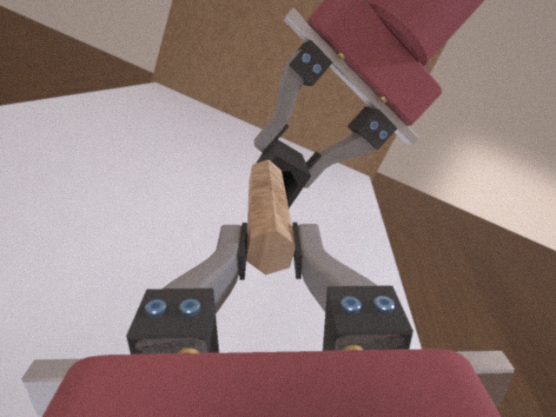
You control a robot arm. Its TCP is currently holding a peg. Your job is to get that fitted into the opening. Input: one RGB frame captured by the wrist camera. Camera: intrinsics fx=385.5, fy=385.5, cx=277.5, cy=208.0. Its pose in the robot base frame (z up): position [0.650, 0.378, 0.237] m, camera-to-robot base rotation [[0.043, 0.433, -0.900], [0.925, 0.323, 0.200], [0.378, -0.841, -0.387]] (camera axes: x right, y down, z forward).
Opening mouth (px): [281, 184]
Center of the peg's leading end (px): [265, 175]
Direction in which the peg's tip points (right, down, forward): [-0.06, -0.41, 0.91]
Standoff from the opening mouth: 2 mm
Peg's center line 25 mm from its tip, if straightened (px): [266, 192]
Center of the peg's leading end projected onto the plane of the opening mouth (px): [264, 174]

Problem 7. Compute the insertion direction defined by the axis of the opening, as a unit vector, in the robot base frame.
[-1.00, 0.00, -0.03]

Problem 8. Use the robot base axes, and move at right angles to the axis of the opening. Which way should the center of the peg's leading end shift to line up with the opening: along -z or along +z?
-z

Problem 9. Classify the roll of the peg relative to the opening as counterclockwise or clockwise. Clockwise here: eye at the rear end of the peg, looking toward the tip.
Counterclockwise

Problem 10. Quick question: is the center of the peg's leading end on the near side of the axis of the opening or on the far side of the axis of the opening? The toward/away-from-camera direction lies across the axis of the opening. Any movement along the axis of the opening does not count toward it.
Near side

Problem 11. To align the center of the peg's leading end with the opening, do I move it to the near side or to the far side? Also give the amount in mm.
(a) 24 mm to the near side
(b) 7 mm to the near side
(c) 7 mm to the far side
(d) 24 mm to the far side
c

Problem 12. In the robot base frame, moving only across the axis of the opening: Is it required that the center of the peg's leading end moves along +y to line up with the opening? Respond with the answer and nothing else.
Yes

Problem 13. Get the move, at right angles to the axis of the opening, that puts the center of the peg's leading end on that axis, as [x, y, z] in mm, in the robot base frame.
[0.1, 10.7, -2.5]

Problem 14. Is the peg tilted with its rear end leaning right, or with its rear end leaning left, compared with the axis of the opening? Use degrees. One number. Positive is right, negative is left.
0.0

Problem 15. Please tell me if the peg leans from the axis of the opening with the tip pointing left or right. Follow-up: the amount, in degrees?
0.0 deg
